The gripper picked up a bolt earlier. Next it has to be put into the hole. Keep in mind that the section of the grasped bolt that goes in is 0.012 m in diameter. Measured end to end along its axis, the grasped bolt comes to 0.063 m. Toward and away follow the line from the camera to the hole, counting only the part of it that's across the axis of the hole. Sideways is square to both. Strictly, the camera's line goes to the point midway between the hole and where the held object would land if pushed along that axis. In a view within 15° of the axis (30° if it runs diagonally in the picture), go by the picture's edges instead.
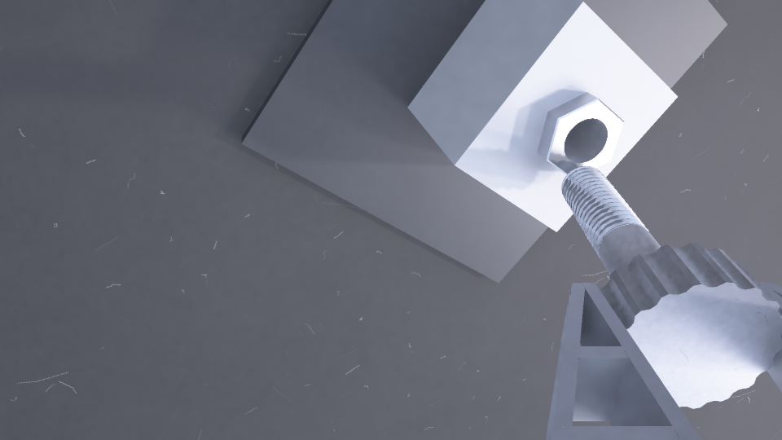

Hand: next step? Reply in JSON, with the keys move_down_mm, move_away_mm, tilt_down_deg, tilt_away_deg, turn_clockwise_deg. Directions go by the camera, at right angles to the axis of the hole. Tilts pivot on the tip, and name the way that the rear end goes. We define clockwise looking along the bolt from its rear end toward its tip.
{"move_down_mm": -9.4, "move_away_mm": -7.1, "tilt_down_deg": -8, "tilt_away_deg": 11, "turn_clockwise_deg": 0}
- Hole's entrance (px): x=585, y=141
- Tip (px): x=582, y=184
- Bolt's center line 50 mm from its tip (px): x=662, y=301
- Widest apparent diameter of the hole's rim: 50 px
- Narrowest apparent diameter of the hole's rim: 37 px
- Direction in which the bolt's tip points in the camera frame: [0.00, -0.50, 0.87]
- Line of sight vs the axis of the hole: 40 degrees
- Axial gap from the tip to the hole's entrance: 2.2 mm
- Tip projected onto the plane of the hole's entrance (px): x=578, y=181
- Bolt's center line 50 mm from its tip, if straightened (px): x=719, y=298
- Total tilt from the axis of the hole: 14 degrees
